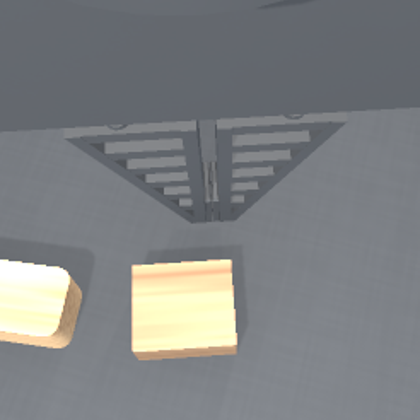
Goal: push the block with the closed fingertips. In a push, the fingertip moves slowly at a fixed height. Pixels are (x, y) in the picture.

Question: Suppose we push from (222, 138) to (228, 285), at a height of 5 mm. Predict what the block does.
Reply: It slides, and turns clockwise by about 15° (seen from above).
